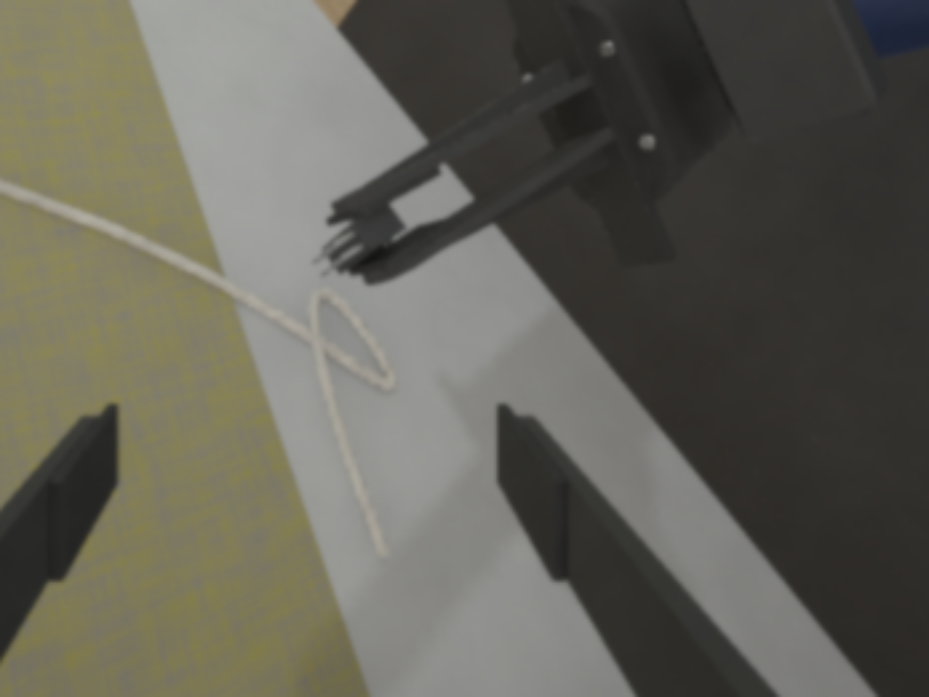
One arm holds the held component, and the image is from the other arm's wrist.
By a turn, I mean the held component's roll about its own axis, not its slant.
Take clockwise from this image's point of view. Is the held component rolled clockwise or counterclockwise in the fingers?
counterclockwise
